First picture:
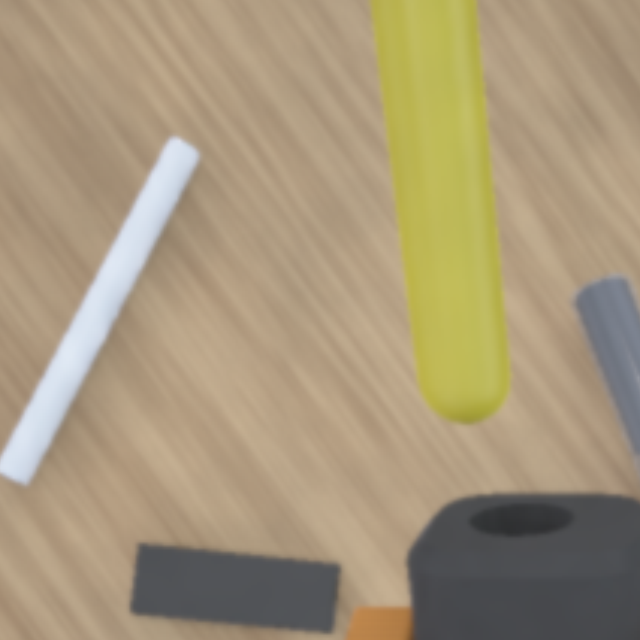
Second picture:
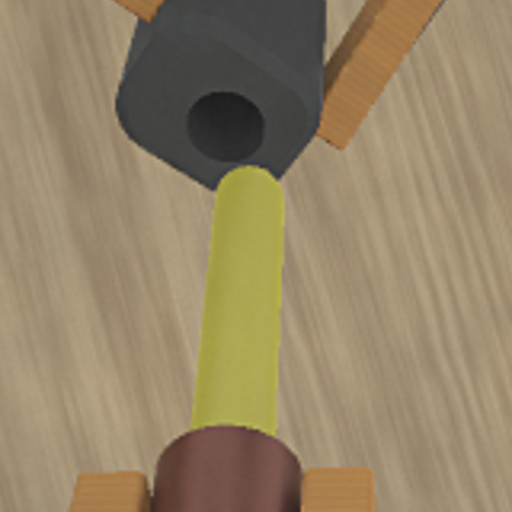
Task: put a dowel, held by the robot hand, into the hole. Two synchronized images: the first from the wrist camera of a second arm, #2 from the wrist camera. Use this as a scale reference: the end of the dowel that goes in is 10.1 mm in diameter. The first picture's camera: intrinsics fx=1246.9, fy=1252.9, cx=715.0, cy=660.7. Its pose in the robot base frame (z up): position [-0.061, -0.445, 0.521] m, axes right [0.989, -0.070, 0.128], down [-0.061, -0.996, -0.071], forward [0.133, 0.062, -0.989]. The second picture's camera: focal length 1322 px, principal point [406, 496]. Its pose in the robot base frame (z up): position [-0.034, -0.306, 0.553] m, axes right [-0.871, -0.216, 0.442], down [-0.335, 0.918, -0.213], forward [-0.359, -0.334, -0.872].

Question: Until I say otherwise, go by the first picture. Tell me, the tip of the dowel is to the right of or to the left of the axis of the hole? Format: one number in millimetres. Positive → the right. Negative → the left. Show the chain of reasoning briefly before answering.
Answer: Tip at [469, 422], hole at [522, 519]
Gap along the axis ≈ 11.3 mm
Pushed straight in, it lands at [477, 520]
Its miss has a component of 45.1 px to the left
Scale that way ≈ 8.84 px/mm
Offset = 45.1 / 8.84 = 5.1 mm
Final answer: -5.1
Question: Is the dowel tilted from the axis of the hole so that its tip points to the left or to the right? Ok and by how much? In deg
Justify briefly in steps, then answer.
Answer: Tip at [469, 422]
30 mm back along its center line: [437, 126]
If it were straight, that would be at [444, 126]
The difference has a component of 7.6 px to the left
At about 10.13 px/mm, that's 7.6 / 10.13 = 0.8 mm
Its back end leans asin(0.8 / 30) = 2° that way, so its tip points to the right
Final answer: 2° right
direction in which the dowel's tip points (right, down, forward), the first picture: [0.03, 0.91, 0.42]
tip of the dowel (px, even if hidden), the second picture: [251, 183]
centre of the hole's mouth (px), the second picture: [226, 127]
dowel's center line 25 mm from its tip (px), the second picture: [243, 284]
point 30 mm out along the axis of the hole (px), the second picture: [209, 238]
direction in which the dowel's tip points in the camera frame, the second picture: [-0.04, -0.71, 0.70]
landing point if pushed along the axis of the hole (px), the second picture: [255, 144]
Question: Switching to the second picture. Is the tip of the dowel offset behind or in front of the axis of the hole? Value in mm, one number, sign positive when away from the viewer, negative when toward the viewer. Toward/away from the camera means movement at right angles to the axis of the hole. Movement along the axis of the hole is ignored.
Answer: 1.9
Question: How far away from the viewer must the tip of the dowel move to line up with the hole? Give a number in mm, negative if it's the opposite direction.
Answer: -1.9
